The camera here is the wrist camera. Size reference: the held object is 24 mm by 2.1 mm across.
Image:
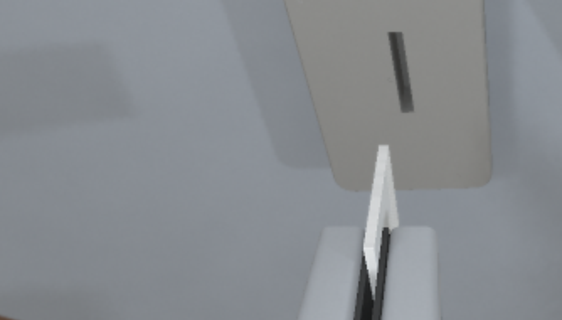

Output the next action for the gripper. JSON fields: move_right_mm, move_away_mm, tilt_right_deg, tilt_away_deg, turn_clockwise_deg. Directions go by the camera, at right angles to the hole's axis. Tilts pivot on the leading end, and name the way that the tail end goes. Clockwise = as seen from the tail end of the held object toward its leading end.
{"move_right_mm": -0.4, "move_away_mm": -0.3, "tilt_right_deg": 0, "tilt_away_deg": 2, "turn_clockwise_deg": -2}
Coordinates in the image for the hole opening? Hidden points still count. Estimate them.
x=401, y=74
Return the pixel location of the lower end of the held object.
x=389, y=186
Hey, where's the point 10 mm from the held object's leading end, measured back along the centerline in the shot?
x=385, y=215
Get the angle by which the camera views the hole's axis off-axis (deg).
35°
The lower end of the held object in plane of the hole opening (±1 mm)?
no
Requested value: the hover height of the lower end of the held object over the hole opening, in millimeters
45 mm
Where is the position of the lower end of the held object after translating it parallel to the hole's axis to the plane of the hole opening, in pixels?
x=403, y=75
